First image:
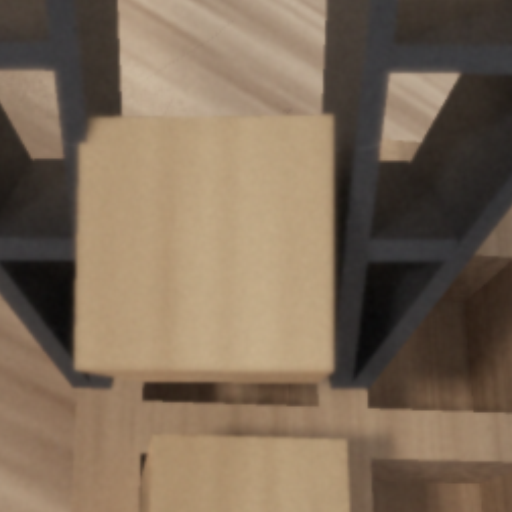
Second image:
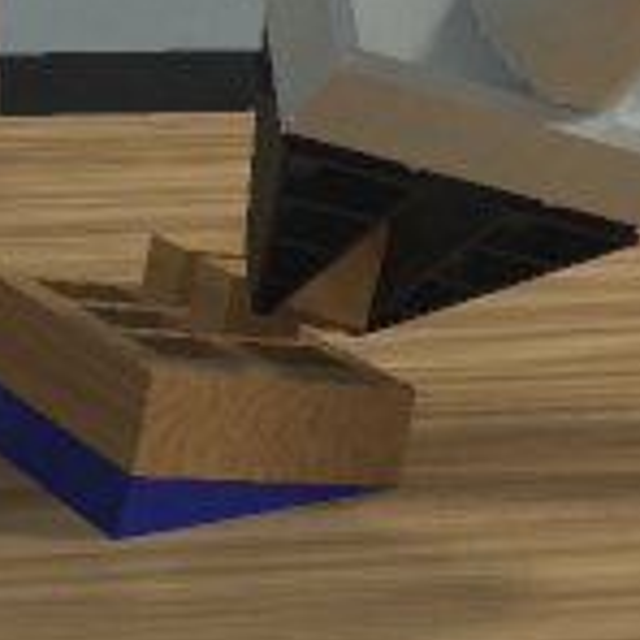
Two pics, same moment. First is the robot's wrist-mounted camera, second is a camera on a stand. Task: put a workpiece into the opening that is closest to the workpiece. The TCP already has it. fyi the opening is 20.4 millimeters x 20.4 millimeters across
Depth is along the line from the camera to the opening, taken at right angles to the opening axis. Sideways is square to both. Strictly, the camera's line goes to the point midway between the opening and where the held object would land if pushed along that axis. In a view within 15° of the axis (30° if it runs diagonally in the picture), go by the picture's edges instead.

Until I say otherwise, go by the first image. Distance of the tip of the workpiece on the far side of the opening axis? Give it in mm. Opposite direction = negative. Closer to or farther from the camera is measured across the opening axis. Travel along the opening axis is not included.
-0.5
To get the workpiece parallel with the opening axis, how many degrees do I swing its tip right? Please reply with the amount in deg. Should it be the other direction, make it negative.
-6
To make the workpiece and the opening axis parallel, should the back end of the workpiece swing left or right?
Right
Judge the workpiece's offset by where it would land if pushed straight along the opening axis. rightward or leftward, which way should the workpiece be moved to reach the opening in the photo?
rightward
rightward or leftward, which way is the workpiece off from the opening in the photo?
leftward
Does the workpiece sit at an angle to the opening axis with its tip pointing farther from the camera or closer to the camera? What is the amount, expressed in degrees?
17 degrees farther
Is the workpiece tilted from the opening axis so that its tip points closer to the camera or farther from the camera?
Farther
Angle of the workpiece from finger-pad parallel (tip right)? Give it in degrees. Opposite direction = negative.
4
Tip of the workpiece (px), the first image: (229, 294)
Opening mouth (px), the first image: (231, 319)
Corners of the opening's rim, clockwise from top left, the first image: (147, 235), (313, 245), (318, 406), (142, 401)
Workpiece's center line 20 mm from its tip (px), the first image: (214, 264)
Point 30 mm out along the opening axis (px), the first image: (281, 205)
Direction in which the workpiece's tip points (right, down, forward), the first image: [0.05, 0.07, 1.00]
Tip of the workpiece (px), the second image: (306, 318)
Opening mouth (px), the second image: (293, 354)
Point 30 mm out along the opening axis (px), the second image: (318, 222)
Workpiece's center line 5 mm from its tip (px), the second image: (311, 296)
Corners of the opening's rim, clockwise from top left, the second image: (232, 340), (313, 346), (355, 369), (272, 363)
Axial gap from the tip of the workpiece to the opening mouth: 8.2 mm
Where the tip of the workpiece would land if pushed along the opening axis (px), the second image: (299, 355)
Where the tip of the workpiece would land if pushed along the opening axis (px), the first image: (219, 319)
